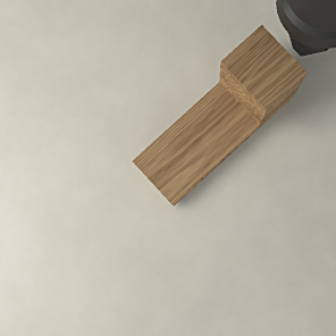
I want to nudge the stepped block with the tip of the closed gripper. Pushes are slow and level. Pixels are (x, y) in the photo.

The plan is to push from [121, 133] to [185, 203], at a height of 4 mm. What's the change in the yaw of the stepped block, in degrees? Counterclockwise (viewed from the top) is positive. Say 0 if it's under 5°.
34
